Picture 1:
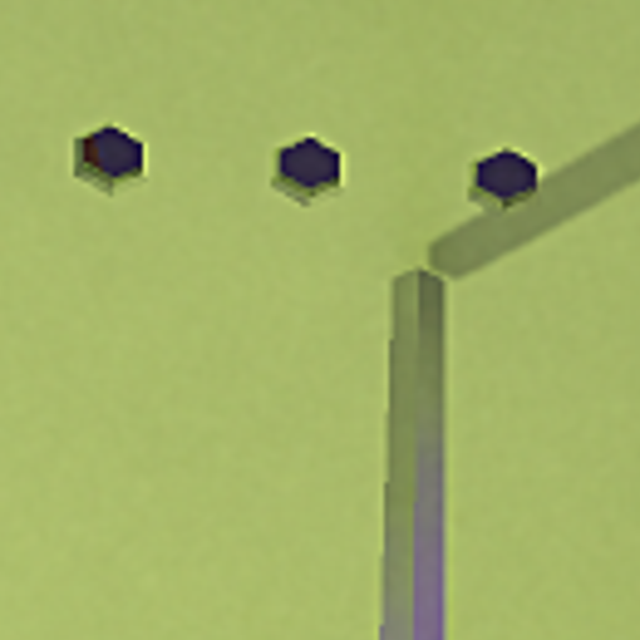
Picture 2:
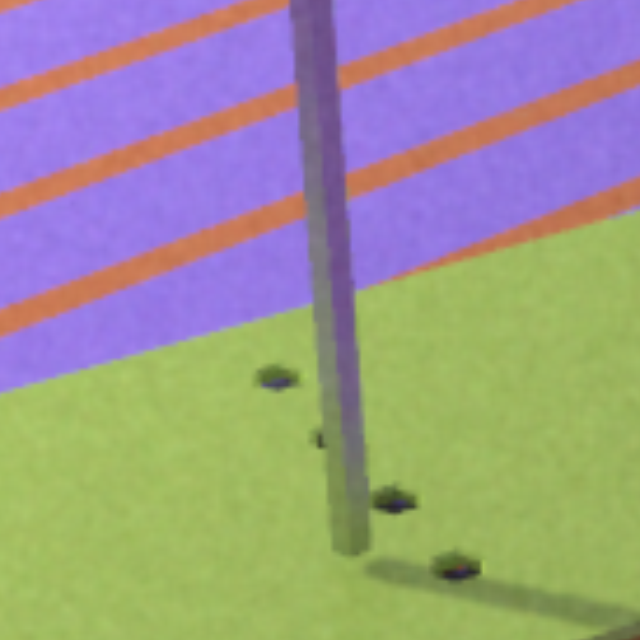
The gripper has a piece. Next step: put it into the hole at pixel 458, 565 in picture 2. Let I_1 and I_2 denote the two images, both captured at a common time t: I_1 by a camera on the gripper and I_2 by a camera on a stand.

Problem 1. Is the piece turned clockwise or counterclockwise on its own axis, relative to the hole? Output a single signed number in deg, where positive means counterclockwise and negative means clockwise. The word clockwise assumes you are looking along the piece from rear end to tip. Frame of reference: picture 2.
3

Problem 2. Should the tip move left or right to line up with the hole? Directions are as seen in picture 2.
Right

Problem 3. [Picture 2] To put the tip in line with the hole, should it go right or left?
Right

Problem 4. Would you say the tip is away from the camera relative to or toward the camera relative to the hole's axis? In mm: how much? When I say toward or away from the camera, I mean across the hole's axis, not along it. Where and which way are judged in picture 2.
Away, 2.0 mm

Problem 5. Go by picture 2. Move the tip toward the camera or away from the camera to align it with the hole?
Toward
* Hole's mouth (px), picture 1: [506, 182]
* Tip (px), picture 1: [418, 290]
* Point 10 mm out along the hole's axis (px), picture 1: [511, 258]
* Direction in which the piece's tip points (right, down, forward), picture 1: [0.02, -0.64, 0.77]
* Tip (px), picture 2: [352, 547]
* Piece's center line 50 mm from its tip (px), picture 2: [317, 87]
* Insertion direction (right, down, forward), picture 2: [0.05, 0.90, 0.44]
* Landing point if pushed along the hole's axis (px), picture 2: [353, 562]
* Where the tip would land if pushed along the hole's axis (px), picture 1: [418, 276]
